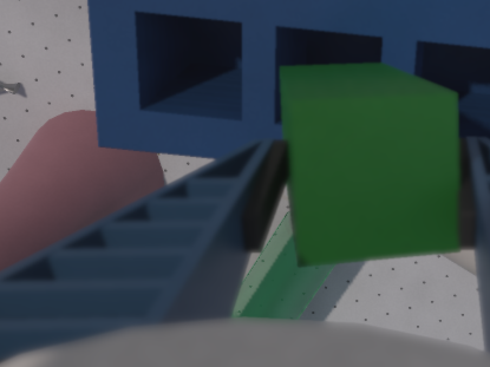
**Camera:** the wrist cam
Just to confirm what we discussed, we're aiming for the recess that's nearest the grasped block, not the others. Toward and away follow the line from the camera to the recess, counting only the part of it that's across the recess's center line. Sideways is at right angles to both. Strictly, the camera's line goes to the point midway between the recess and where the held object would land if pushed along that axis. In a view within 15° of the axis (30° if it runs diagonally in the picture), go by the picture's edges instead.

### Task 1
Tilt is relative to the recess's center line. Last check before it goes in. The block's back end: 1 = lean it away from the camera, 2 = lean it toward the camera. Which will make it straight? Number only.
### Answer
1
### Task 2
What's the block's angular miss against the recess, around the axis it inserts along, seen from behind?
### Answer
5 degrees counterclockwise
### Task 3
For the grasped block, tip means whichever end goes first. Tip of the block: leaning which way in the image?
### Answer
Left
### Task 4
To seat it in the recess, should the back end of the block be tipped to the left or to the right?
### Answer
left
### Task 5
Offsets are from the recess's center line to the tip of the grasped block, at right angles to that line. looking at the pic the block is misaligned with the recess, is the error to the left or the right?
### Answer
to the right
